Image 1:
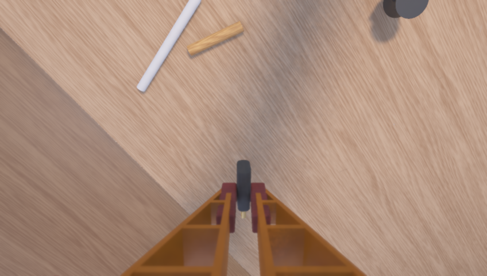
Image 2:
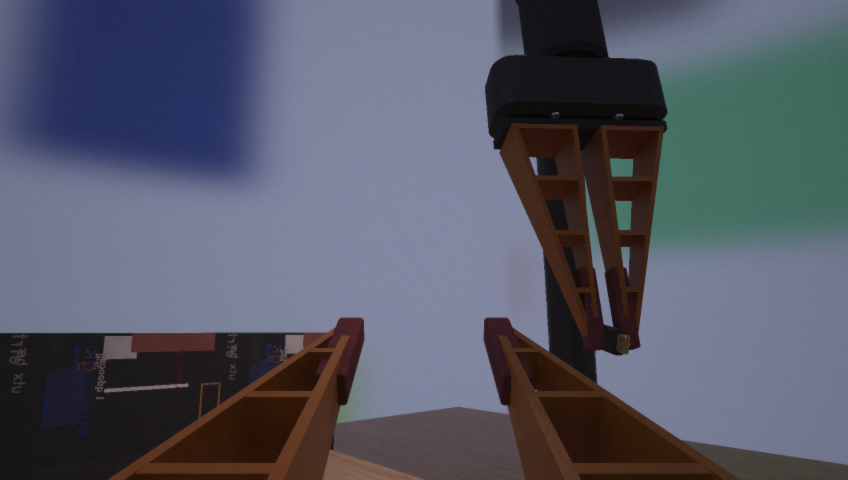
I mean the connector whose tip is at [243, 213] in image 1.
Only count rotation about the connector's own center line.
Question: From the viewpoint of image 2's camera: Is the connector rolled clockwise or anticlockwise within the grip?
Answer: clockwise
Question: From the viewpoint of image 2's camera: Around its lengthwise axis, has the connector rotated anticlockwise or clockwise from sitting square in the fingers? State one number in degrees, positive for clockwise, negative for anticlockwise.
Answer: +6.3
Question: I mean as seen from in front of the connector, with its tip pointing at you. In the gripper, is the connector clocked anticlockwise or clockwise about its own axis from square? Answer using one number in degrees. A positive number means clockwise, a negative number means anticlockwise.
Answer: +6.3
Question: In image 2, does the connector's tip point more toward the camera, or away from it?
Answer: toward
